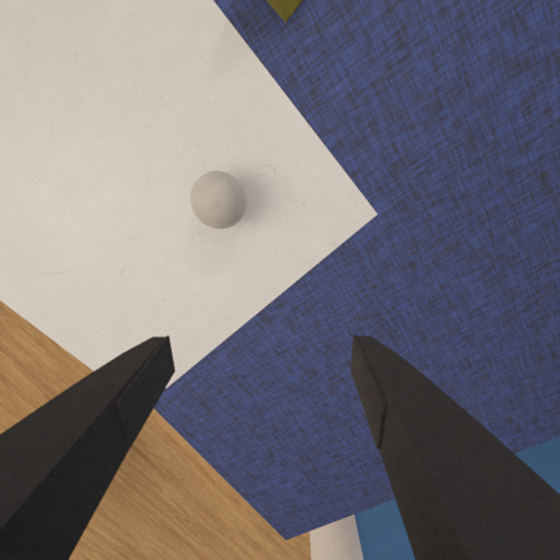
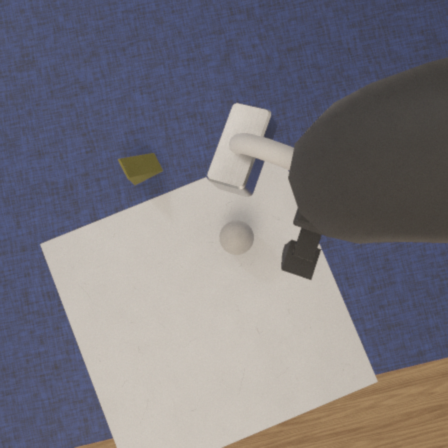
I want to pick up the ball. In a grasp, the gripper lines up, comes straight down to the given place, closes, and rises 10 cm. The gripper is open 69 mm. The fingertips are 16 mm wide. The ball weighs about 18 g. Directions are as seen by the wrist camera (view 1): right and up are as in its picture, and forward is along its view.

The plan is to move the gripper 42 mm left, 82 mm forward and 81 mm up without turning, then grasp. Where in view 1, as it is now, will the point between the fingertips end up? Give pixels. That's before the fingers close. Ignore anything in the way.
(208, 202)

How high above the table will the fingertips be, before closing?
23 mm

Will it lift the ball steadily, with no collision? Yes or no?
Yes

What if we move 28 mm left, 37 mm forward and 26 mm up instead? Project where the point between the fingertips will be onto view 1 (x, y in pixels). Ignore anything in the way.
(212, 284)

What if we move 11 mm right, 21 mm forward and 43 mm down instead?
(287, 433)

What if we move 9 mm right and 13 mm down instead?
(285, 385)

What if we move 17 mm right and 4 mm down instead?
(305, 364)

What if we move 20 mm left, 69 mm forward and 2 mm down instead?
(236, 328)

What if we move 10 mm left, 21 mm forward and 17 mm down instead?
(243, 376)

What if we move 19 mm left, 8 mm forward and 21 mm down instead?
(217, 398)
